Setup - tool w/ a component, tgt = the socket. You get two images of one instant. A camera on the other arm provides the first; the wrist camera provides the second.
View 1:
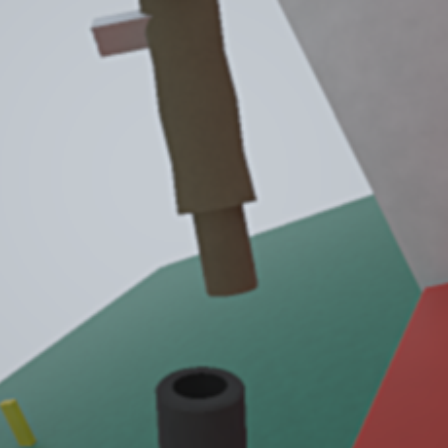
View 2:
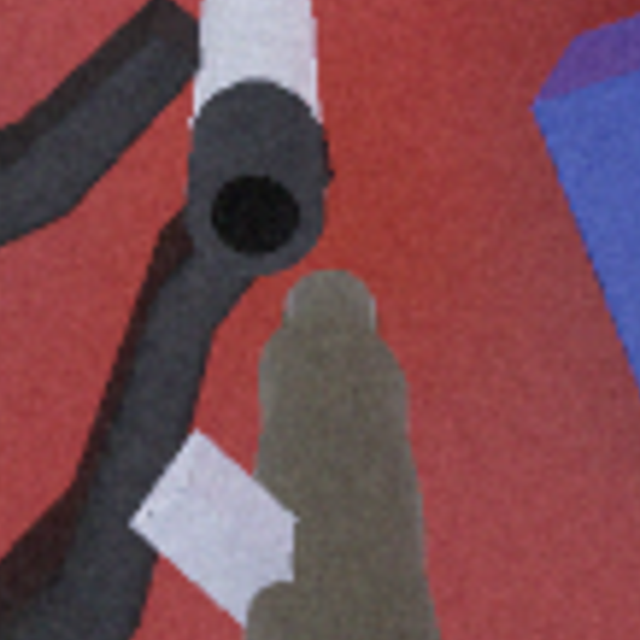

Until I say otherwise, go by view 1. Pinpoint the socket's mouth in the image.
(199, 385)
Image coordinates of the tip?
(232, 290)
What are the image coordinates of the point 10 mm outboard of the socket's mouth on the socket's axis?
(196, 316)
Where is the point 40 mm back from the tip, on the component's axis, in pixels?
(182, 21)
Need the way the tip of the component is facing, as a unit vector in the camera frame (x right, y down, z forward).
[0.18, 0.98, -0.04]
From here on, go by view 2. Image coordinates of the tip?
(329, 313)
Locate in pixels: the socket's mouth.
(255, 215)
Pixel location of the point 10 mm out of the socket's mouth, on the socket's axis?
(254, 282)
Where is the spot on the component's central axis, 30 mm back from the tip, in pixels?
(339, 525)
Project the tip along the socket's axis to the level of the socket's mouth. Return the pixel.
(324, 227)
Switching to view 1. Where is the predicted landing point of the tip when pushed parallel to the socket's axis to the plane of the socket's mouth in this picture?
(236, 373)
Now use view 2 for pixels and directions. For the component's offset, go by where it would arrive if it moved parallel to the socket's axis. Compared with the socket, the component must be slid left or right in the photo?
Left
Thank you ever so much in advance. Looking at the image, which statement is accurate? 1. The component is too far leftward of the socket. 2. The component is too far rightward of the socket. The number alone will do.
2
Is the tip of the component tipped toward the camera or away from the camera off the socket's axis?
away
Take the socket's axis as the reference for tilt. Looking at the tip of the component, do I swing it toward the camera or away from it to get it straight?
Toward
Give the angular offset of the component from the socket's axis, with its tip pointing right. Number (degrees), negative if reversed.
1
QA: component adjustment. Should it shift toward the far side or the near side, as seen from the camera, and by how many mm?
Near side, 1.4 mm
